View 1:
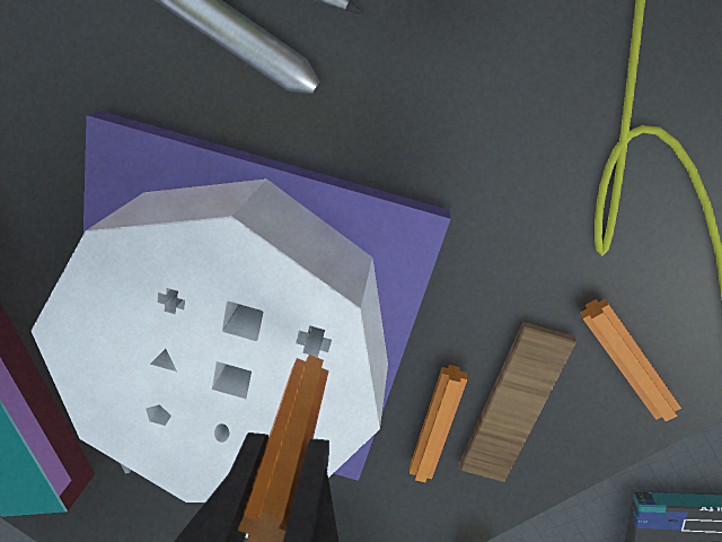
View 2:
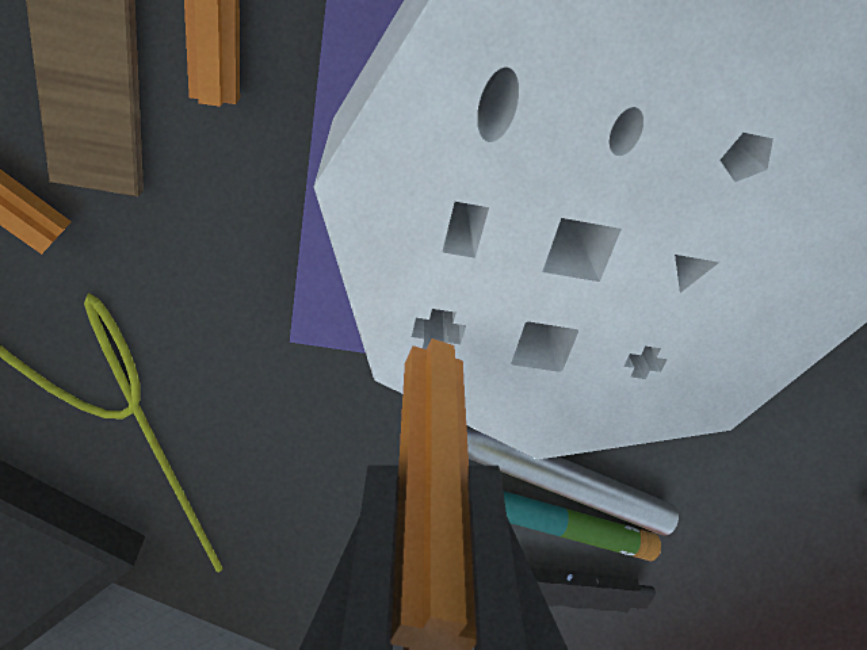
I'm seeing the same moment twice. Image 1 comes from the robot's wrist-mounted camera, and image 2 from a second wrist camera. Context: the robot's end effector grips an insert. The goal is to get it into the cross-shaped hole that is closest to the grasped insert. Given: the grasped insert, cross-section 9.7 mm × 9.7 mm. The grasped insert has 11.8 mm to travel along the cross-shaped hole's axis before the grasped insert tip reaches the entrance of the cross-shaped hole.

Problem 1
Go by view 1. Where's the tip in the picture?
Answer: (310, 370)
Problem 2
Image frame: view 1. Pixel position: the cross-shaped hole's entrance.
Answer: (313, 341)
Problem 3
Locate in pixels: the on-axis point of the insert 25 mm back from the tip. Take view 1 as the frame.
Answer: (292, 432)
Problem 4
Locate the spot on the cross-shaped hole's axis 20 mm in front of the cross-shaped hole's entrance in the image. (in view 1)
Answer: (299, 382)
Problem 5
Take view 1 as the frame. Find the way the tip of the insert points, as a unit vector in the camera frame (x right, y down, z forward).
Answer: [0.09, -0.43, 0.90]
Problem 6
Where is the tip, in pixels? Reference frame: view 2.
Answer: (433, 361)
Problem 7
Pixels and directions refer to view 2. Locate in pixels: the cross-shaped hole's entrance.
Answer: (438, 331)
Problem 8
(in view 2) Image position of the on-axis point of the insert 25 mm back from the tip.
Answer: (433, 464)
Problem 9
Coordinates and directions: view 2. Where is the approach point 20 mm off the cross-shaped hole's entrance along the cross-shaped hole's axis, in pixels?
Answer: (442, 398)
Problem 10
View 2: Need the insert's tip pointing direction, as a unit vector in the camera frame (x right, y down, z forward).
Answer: [0.00, -0.58, 0.82]
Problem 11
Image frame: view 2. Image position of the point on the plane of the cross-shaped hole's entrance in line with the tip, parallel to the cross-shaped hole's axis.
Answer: (431, 324)
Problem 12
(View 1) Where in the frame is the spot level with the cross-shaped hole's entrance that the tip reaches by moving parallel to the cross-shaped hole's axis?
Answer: (318, 346)
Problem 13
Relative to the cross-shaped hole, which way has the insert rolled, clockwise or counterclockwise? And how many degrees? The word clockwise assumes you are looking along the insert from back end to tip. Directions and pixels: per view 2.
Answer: 9 deg clockwise
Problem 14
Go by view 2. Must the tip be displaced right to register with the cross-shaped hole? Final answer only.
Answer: Yes
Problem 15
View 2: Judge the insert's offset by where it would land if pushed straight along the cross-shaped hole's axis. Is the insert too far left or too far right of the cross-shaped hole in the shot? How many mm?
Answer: Left, 1.3 mm
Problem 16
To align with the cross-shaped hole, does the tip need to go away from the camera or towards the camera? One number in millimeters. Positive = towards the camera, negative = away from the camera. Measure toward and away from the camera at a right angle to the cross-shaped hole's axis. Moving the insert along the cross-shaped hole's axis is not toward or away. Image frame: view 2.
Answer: -1.7
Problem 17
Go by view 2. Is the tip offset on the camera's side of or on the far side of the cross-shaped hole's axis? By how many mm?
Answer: 1.7 mm to the camera's side
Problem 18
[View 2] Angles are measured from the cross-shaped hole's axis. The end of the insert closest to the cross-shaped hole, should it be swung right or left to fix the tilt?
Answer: It should be swung left.
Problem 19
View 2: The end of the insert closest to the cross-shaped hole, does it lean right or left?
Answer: It leans right.
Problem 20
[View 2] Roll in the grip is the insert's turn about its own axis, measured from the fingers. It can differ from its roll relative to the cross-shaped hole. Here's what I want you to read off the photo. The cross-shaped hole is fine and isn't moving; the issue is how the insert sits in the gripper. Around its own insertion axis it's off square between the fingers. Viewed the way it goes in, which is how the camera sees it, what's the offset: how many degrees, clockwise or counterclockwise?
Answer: 20 degrees clockwise
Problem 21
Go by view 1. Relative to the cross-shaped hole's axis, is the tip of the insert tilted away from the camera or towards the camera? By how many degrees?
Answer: 1 deg away
